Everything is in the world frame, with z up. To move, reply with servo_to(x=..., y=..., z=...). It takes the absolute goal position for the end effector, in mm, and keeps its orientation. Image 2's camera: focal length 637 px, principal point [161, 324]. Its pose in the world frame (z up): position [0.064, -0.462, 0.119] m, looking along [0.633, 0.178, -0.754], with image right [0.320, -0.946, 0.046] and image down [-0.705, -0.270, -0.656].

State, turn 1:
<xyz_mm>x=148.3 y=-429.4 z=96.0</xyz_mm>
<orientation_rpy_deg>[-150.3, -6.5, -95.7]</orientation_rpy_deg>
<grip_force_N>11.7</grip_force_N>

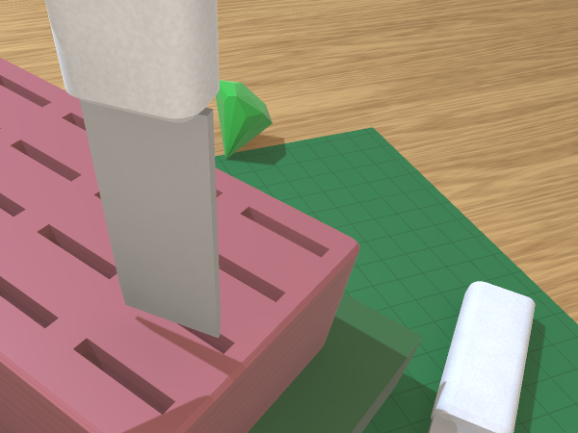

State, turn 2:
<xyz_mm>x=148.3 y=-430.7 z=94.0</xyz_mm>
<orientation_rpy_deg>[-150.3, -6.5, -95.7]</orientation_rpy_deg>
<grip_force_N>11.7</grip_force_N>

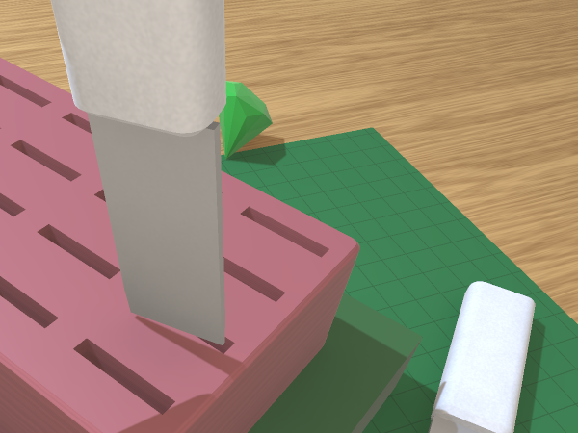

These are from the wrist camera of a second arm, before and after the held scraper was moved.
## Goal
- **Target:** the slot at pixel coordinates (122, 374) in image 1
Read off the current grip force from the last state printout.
11.7 N
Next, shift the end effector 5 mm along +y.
servo_to(x=148.3, y=-425.7, z=94.0)
